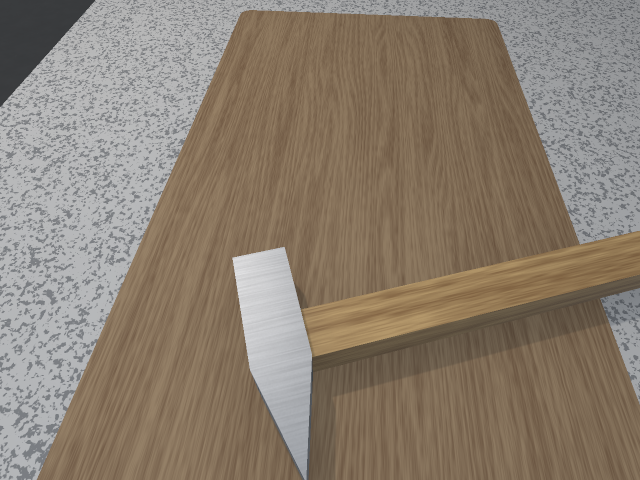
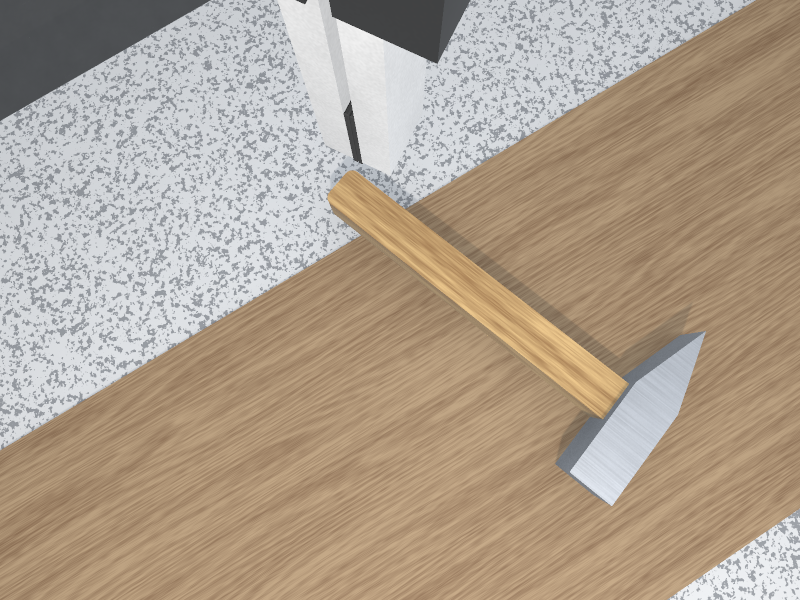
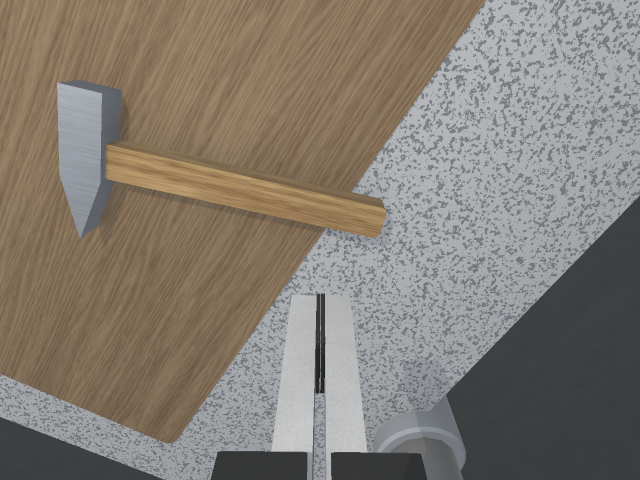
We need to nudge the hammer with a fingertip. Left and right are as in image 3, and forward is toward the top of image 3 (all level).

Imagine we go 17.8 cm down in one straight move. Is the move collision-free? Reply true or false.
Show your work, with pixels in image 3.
Path of the gripper's tip: [320, 316] to [321, 181]
Height above the table: 17.5 cm to -0.3 cm
After 15.5 cm, a finger hits the hammer at [323, 193].
Answer: false
